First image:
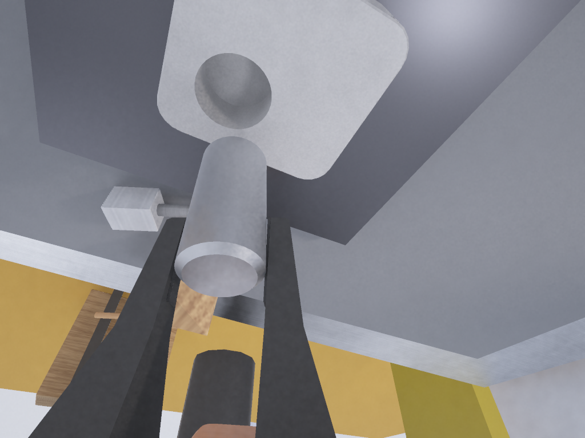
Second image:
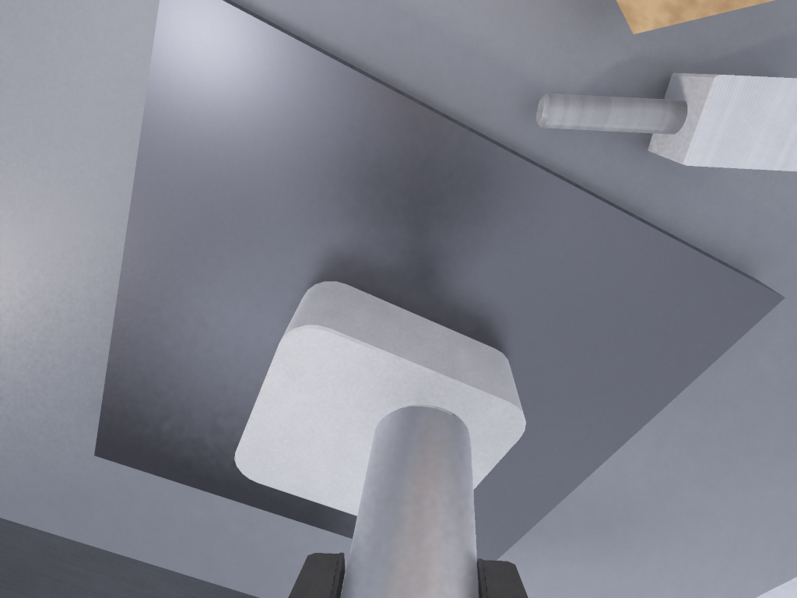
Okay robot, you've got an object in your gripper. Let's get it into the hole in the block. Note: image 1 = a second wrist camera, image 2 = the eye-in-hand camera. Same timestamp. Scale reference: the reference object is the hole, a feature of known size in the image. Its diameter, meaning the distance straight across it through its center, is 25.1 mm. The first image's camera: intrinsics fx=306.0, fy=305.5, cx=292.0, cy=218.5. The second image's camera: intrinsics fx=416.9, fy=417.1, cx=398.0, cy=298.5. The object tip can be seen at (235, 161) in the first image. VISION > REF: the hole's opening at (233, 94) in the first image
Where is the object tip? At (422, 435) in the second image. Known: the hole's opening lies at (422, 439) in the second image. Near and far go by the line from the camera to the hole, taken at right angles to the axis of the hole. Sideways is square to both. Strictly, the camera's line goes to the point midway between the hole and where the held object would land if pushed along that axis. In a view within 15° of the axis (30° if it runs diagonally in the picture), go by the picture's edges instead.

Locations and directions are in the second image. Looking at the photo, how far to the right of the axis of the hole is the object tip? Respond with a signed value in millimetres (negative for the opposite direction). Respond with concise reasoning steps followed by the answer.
Leading end at (422, 435), hole at (422, 439)
Gap along the axis ≈ 13.8 mm
Pushed straight in, it lands at (422, 392)
Its miss has a component of 0.4 px to the left
Scale that way ≈ 3.89 px/mm
Offset = 0.4 / 3.89 = 0.1 mm
Answer: -0.1
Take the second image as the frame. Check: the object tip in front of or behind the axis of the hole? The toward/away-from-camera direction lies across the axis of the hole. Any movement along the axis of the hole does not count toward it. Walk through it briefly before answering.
The second image: leading end at (422, 435), hole at (422, 439)
The first image: leading end at (235, 161), hole at (233, 94)
Let g be the gap along the axis, d the offset away from the second image's camera, and s the offset to the right in the second image
s ≈ -0.1 mm
In the second image it looks -0.9 mm out along the axis: 0.74 g + 0.67 d = -0.9
In the first image it looks 19.5 mm out along the axis: 0.42 g - 0.82 d + 0.38 s = 19.5
Solving: g = 13.9 mm, d = -16.7 mm
Answer: in front
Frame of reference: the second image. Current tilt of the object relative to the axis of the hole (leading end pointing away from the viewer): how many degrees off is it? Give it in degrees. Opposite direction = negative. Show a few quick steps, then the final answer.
Leading end at (422, 435)
30 mm back along its center line: (411, 584)
If it were straight, that would be at (421, 584)
The difference has a component of 0.4 px away from the viewer
At about 3.43 px/mm, that's 0.4 / 3.43 = 0.1 mm
Its back end leans asin(0.1 / 30) = 0° that way
Answer: 0
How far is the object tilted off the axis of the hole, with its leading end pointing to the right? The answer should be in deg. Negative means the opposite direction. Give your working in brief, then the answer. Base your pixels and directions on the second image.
Leading end at (422, 435)
30 mm back along its center line: (411, 584)
If it were straight, that would be at (421, 584)
The difference has a component of 10.8 px to the left
At about 6.4 px/mm, that's 10.8 / 6.4 = 1.7 mm
Its back end leans asin(1.7 / 30) = 3° that way, so its leading end points to the right
Answer: 3
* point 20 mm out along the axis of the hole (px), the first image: (224, 124)
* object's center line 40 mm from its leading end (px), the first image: (223, 255)
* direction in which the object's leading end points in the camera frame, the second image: [0.11, -0.49, 0.86]
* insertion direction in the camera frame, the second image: [0.05, -0.49, 0.87]
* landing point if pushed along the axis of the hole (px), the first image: (240, 139)
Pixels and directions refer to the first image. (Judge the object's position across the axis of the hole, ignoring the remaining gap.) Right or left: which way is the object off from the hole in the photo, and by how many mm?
Right, 6.1 mm
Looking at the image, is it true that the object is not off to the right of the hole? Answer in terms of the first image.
No
